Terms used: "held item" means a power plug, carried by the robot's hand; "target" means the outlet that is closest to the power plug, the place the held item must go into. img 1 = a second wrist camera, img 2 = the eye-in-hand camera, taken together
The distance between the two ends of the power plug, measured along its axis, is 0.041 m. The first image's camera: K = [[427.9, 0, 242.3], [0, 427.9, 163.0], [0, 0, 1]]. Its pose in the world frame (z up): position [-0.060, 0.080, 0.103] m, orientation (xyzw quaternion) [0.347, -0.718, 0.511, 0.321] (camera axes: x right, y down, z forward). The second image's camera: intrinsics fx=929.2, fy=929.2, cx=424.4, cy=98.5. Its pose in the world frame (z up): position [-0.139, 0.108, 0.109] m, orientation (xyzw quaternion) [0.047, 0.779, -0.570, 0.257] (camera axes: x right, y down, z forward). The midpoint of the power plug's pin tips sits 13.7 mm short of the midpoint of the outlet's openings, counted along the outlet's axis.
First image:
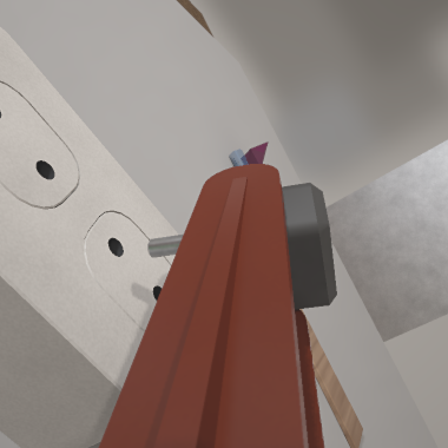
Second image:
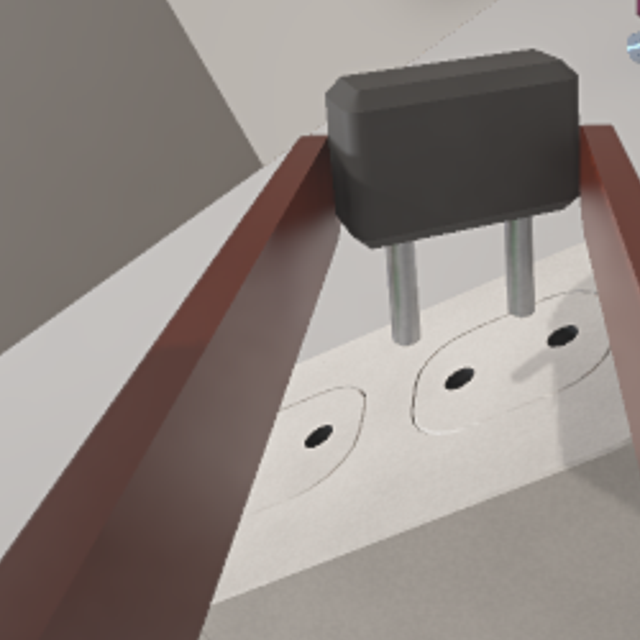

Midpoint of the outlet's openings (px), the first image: (138, 271)
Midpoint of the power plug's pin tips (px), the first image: (164, 269)
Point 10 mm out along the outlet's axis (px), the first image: (165, 255)
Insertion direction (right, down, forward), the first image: [-0.82, 0.51, 0.27]
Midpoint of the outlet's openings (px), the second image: (510, 357)
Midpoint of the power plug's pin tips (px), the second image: (465, 326)
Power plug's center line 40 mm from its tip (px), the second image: (451, 73)
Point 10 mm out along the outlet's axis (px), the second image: (484, 308)
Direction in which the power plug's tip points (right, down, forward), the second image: [0.06, 0.96, 0.26]
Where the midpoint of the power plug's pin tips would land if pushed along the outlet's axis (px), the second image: (504, 397)
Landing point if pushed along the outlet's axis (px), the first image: (122, 293)

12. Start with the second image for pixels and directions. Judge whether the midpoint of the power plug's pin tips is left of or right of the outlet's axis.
Left

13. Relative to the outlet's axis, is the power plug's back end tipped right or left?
Right

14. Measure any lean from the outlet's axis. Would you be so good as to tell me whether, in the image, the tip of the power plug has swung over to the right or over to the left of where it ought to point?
It has swung 23° over to the left.

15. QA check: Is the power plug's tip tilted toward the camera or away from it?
The tip is tilted 6° away from the camera.

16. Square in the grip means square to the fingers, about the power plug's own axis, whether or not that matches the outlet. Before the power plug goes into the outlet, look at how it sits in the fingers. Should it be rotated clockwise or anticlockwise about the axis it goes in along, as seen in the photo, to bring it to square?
It should be rotated clockwise.

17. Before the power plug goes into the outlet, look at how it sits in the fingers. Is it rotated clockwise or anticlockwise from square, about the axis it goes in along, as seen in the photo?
It's rotated anticlockwise from square.

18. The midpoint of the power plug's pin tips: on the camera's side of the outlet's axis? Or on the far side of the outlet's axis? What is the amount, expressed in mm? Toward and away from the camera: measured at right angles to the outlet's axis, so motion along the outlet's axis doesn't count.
Camera's side, 10 mm

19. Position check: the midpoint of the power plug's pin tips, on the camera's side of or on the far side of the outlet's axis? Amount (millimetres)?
Camera's side, 10 mm

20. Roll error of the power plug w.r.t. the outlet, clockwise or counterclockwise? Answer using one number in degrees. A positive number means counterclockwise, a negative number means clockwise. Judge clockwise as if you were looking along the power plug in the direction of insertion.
+24
